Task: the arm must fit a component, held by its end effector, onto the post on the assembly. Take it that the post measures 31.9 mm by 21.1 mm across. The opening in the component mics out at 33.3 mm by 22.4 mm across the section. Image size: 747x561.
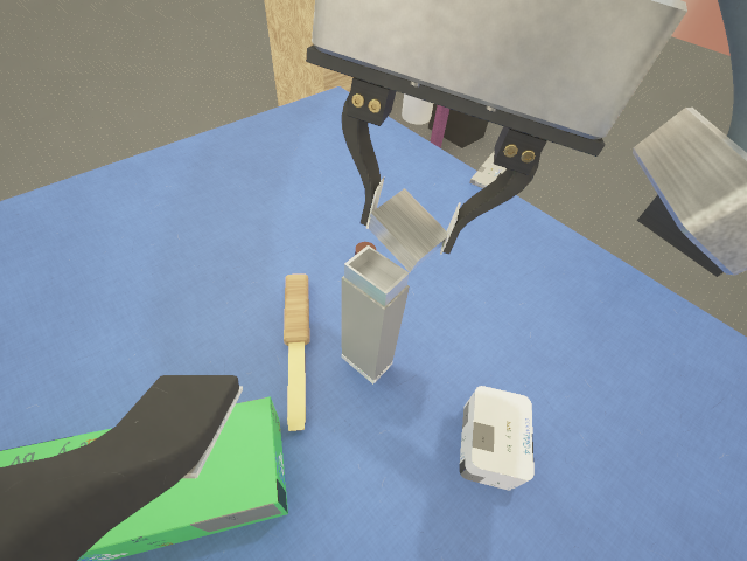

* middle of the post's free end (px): [376, 268]
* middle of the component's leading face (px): [403, 237]
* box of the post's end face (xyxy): [344, 245, 409, 294]
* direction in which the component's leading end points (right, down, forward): [-0.17, 0.34, 0.93]
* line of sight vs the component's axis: 31°
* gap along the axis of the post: 7.4 mm
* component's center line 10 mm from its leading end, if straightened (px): [405, 224]
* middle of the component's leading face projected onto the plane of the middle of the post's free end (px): [402, 245]
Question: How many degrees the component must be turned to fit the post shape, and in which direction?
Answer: 4° counterclockwise
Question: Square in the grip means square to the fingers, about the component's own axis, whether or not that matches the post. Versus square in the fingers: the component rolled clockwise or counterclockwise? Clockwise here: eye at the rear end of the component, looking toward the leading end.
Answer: clockwise
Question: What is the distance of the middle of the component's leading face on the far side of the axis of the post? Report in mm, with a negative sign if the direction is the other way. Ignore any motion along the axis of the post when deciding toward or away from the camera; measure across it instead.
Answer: 21.3
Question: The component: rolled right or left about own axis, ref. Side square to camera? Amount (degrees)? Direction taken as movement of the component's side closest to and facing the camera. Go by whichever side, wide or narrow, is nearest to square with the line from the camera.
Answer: 21° left
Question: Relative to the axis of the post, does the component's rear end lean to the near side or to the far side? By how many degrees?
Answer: 17° to the near side
